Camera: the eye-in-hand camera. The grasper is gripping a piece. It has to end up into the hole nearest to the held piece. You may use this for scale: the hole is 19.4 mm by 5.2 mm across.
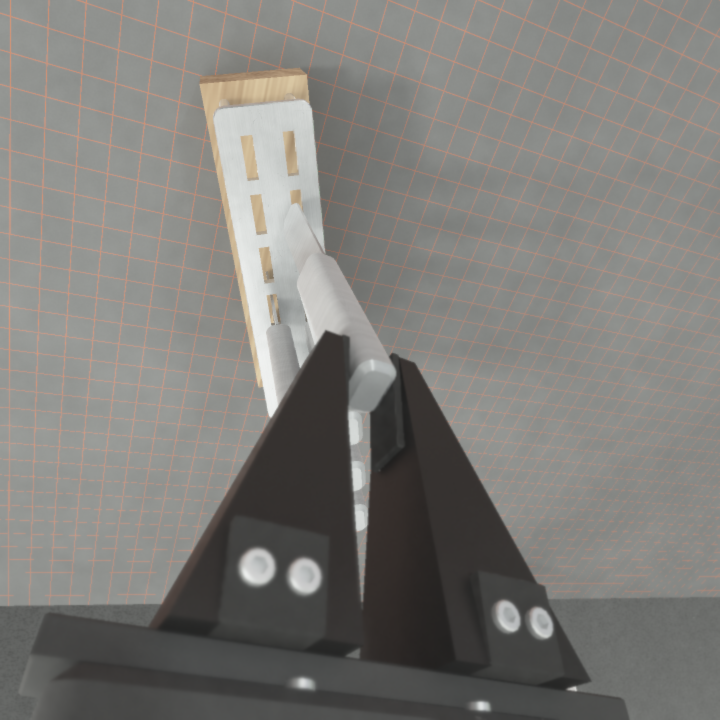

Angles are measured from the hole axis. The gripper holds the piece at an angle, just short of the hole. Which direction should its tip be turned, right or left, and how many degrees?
Right, 2 degrees
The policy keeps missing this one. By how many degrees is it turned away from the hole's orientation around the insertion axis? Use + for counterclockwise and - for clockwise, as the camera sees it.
-30°
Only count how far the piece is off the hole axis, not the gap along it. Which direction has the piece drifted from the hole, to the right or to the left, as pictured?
It has drifted to the left.
